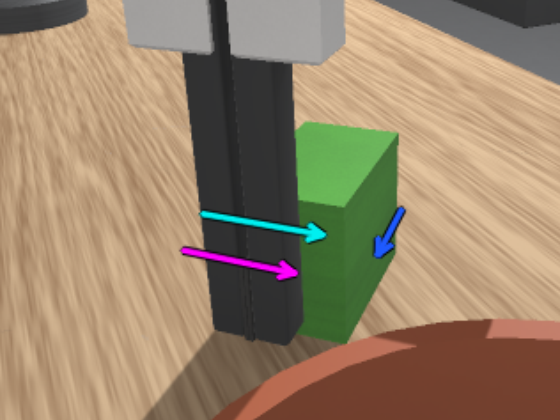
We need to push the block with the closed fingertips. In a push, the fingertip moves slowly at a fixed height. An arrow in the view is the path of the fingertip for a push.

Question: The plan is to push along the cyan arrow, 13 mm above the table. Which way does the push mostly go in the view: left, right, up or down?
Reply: right

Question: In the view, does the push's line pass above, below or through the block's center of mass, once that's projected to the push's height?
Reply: Above it

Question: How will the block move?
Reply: It slides, and turns clockwise by about 20° (seen from above).
